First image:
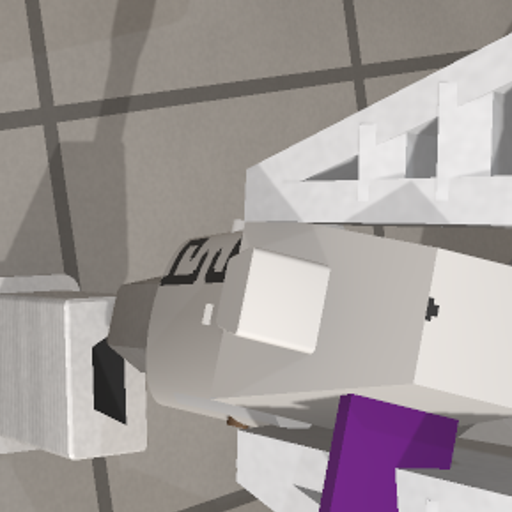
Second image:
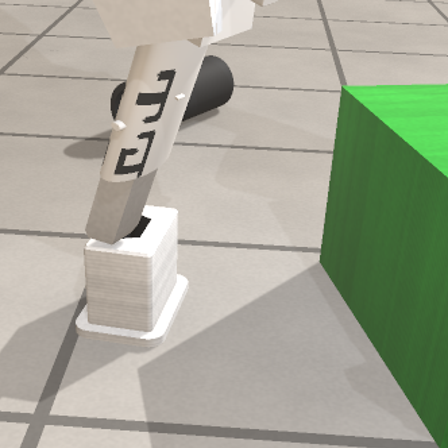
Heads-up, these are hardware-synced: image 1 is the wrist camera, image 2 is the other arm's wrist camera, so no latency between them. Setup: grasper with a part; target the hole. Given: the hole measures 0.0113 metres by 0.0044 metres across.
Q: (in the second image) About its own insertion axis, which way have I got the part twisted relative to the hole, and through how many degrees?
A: Clockwise, through 16 degrees.
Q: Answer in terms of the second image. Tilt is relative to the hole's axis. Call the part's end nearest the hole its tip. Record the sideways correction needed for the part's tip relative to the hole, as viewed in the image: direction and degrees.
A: Right, 17°
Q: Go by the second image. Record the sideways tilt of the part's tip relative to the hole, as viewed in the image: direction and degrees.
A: Left, 17°
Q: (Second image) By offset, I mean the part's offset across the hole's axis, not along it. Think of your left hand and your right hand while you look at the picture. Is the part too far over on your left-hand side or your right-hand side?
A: It's too far over on the left-hand side.
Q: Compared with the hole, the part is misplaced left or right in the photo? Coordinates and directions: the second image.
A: Left
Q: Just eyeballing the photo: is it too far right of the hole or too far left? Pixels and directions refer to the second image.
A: It's too far left.
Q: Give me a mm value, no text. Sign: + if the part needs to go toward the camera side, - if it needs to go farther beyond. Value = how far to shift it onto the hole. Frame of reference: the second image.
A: -5.8
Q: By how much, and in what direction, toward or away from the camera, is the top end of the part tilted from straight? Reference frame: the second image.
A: 10° toward the camera
